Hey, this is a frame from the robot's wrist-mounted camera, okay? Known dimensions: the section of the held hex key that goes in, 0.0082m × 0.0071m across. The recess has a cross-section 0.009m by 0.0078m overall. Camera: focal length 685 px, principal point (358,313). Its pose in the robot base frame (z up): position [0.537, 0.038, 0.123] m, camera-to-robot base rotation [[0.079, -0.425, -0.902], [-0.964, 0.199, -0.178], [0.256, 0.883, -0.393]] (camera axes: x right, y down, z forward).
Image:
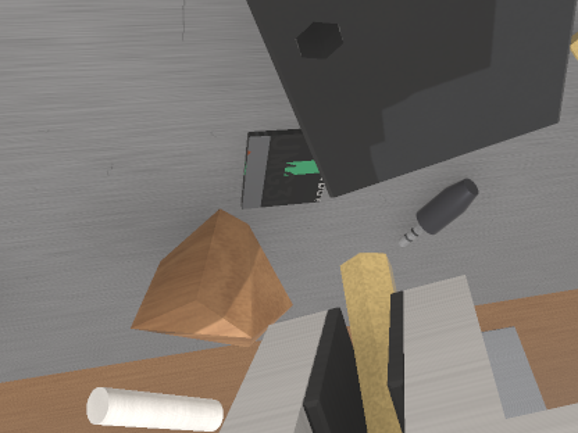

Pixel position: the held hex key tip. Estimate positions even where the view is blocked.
(365,263)
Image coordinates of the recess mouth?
(319,41)
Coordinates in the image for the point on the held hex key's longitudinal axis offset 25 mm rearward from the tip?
(395,421)
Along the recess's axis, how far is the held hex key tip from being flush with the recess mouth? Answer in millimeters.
43.6 mm
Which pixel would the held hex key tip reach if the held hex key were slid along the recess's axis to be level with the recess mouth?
(301,51)
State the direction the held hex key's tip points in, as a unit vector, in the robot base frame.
[-0.03, -0.11, -0.99]
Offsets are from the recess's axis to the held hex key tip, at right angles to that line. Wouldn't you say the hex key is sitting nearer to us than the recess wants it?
No
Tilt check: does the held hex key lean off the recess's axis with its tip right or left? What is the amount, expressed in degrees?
Right, 5°
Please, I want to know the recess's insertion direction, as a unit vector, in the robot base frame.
[0.00, 0.00, -1.00]
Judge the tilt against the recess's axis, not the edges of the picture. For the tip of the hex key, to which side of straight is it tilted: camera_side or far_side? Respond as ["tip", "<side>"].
["tip", "far_side"]
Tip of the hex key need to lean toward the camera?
Yes
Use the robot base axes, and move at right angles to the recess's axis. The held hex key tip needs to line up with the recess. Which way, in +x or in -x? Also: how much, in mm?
+x, 1.9 mm
